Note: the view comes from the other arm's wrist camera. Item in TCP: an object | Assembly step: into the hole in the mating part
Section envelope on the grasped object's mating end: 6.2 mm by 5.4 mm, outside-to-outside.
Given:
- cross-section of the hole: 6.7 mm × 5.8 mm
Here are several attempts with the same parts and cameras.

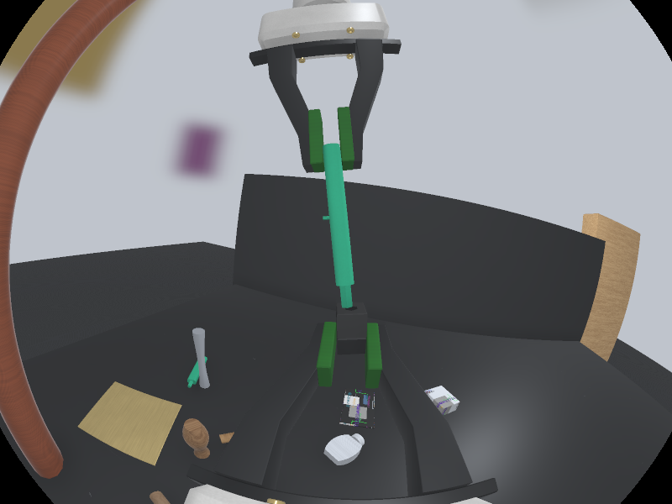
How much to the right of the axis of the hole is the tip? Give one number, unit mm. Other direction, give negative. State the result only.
-1.9
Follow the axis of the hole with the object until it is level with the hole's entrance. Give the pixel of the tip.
(347, 307)

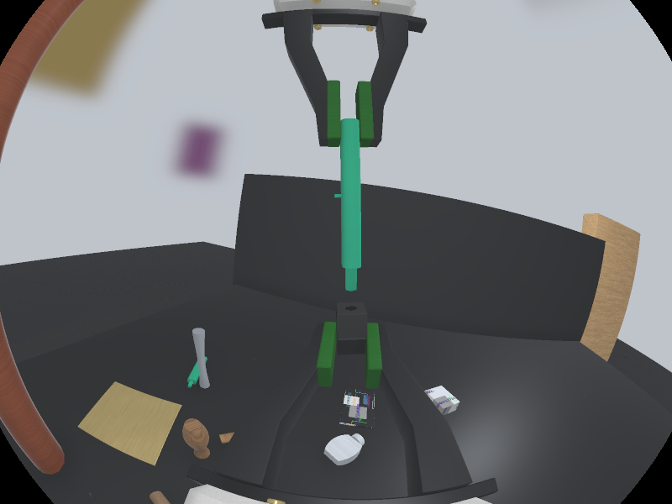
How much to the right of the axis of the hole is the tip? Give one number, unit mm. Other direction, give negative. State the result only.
0.0
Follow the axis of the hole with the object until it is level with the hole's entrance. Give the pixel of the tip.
(350, 307)

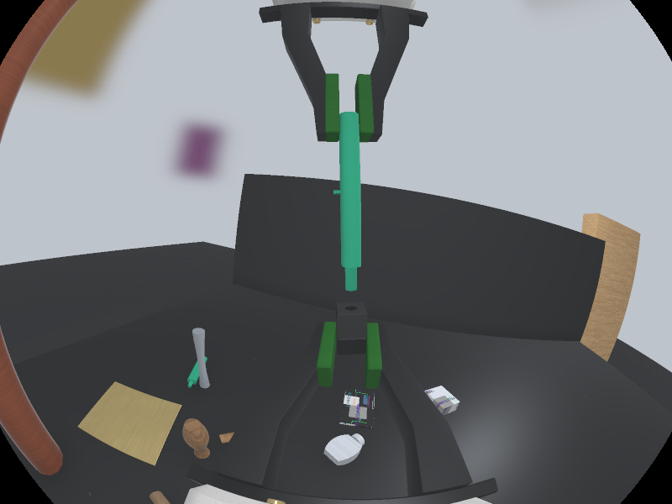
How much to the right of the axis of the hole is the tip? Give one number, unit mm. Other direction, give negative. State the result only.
0.0
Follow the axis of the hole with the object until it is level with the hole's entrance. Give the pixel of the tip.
(350, 311)

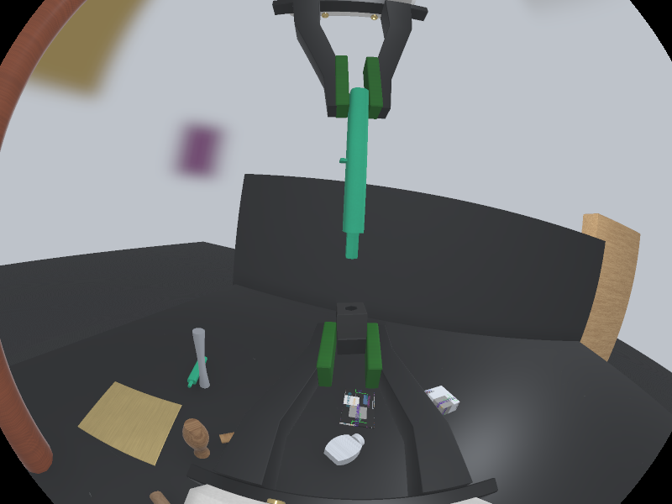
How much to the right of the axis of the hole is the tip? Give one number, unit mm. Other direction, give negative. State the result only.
0.2
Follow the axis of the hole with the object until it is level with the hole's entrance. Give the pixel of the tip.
(351, 309)

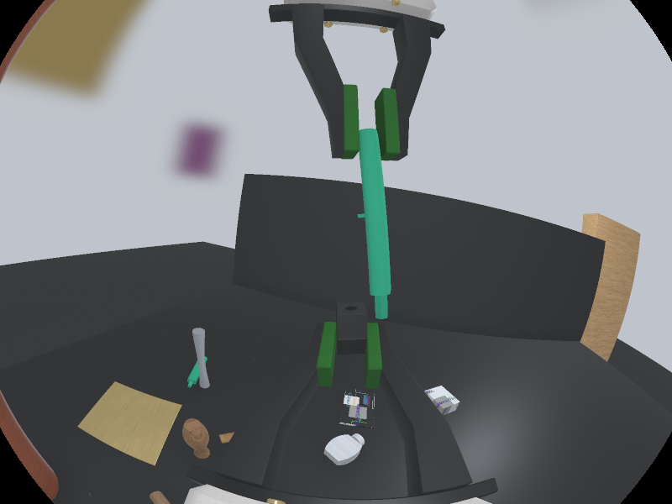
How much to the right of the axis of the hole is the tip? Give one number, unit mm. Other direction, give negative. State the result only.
14.8
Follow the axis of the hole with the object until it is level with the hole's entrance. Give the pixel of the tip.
(381, 319)

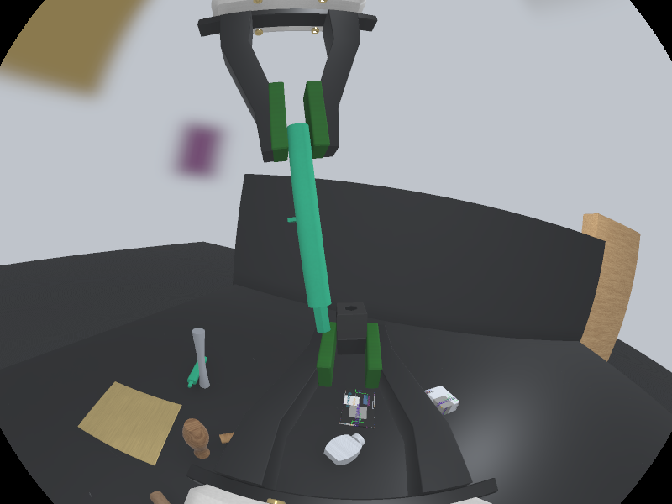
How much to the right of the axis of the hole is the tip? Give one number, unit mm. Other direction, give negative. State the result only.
-12.2
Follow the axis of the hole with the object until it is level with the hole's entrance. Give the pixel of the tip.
(323, 331)
